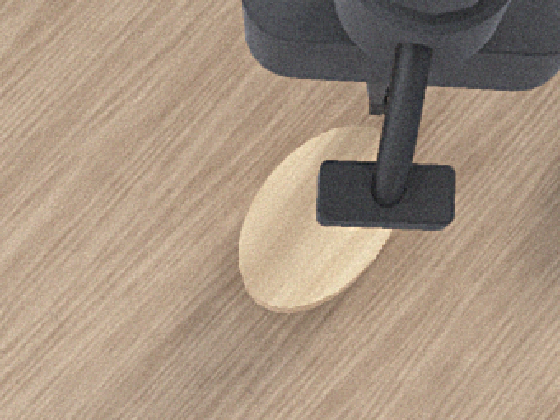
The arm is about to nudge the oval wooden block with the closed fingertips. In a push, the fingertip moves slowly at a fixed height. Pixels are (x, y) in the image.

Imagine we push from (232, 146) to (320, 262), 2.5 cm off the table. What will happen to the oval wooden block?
It slides, and turns counterclockwise by about 45° (seen from above).
